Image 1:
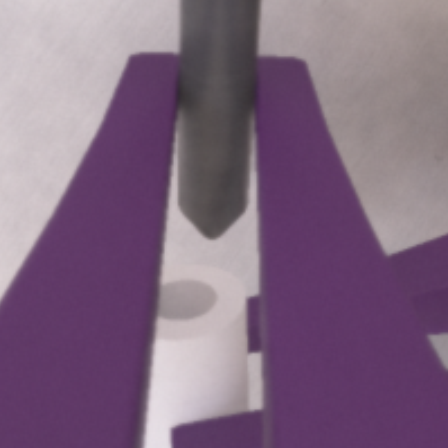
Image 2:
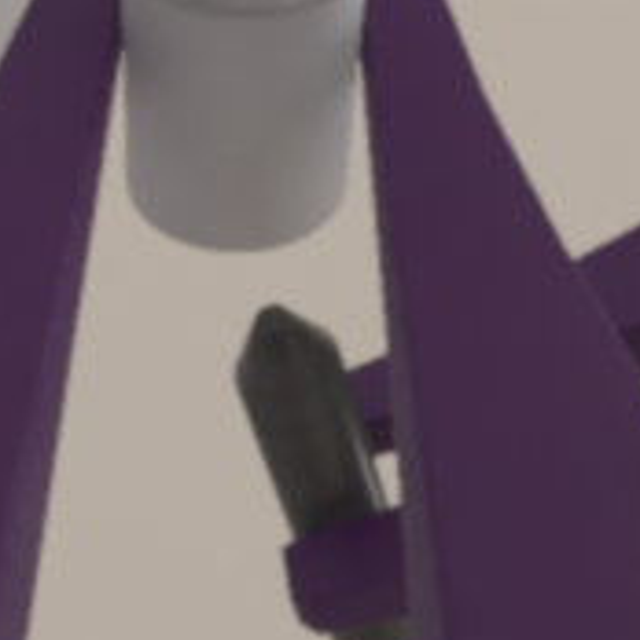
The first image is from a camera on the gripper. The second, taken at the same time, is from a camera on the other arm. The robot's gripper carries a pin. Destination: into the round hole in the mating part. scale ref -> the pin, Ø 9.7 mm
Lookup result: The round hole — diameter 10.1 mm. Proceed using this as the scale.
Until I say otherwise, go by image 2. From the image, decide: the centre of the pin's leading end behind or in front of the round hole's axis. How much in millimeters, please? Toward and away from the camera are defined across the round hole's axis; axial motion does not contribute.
4.4 mm in front

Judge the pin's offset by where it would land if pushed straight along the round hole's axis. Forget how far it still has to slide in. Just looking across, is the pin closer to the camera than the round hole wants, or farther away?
closer

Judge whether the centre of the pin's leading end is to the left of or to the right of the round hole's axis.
right

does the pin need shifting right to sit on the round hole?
no

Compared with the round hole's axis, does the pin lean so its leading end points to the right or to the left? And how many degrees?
16° left

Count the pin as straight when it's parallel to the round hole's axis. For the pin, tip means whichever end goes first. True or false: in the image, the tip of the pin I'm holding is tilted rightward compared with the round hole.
False

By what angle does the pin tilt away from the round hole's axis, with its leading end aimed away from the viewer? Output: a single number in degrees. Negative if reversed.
1

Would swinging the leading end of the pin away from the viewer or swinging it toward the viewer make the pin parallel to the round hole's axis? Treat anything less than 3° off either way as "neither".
neither
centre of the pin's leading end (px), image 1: (212, 231)
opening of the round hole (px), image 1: (182, 299)
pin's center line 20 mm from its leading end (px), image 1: (216, 117)
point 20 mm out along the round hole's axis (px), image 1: (176, 174)
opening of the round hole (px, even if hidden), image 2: (237, 173)
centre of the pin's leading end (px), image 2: (270, 317)
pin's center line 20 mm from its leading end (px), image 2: (322, 468)
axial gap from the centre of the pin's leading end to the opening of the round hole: 12.3 mm
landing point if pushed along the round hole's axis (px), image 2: (276, 210)
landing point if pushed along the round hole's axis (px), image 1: (215, 308)
